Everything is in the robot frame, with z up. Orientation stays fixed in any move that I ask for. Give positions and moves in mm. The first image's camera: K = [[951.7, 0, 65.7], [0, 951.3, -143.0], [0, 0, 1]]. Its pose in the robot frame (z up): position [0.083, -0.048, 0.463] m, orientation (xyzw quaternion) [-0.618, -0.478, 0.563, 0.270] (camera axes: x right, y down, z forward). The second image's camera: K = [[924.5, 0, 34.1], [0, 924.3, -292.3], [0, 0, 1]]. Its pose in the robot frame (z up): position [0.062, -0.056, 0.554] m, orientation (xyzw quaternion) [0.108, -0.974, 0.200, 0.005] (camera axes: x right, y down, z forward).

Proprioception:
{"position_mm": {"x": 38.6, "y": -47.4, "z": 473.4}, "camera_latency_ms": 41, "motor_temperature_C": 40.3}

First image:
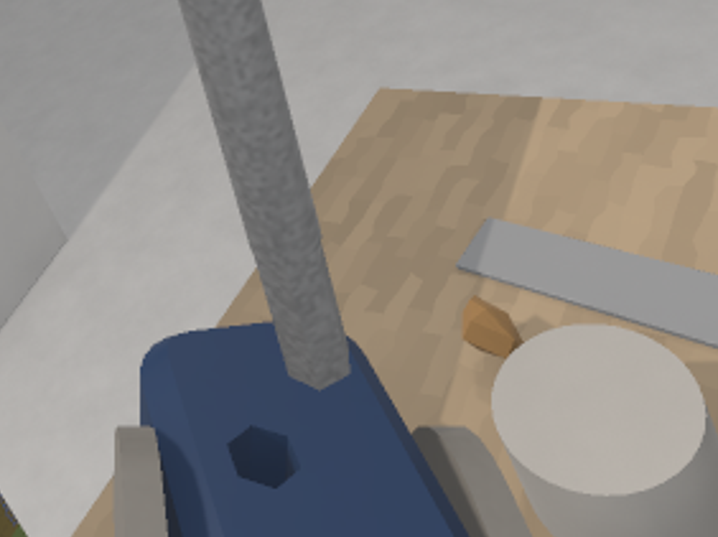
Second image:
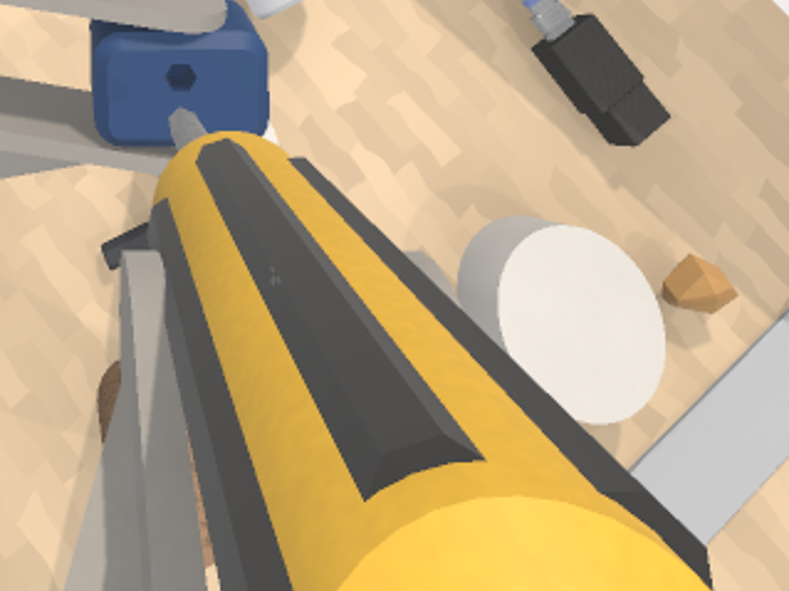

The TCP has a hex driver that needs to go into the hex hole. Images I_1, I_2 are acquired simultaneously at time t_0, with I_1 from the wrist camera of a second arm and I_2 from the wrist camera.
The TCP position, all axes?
{"x": 38.6, "y": -47.4, "z": 473.4}

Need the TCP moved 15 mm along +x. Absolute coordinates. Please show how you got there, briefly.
Now at {"x": 38.6, "y": -47.4, "z": 473.4}
Move by {"x": 15.0, "y": 0.0, "z": 0.0}
x: 38.6 + 15.0 = 53.6
y: -47.4 + 0.0 = -47.4
z: 473.4 + 0.0 = 473.4
So: {"x": 53.6, "y": -47.4, "z": 473.4}

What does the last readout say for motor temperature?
40.3 C

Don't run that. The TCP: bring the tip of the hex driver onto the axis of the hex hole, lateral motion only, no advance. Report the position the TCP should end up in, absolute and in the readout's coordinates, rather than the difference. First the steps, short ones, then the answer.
Now at {"x": 38.6, "y": -47.4, "z": 473.4}
Move by {"x": -0.1, "y": -2.8, "z": 1.3}
x: 38.6 - 0.1 = 38.5
y: -47.4 - 2.8 = -50.2
z: 473.4 + 1.3 = 474.7
So: {"x": 38.5, "y": -50.2, "z": 474.7}
